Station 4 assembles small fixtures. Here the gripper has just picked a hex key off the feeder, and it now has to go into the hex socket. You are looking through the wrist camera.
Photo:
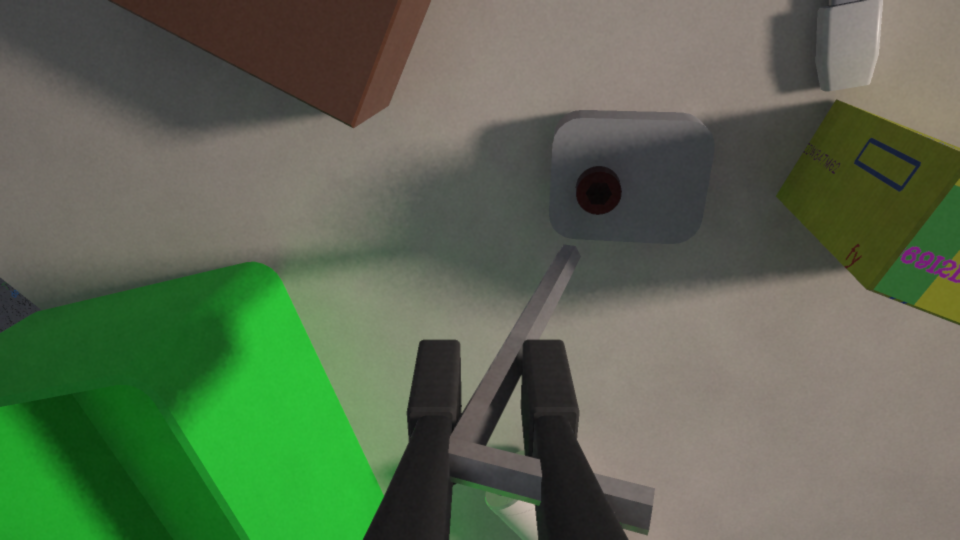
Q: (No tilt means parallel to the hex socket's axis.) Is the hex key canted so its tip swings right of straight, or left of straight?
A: Right

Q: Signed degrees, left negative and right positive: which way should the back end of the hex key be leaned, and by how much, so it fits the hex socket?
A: +12°

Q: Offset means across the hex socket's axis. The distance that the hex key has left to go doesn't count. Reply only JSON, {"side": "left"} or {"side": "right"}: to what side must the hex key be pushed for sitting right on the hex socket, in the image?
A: {"side": "right"}

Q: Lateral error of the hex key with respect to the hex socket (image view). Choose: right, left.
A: Left

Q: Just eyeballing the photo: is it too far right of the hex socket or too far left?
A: It's too far left.

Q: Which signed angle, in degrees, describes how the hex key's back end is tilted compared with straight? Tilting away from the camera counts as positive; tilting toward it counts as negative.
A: -2°

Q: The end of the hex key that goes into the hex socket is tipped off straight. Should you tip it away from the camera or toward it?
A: toward

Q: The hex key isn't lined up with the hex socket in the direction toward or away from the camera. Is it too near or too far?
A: Too far

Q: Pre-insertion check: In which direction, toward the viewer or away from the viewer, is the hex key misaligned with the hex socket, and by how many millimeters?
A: Away from the viewer, 14 mm

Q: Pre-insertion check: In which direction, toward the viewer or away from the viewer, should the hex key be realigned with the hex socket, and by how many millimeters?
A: Toward the viewer, 14 mm
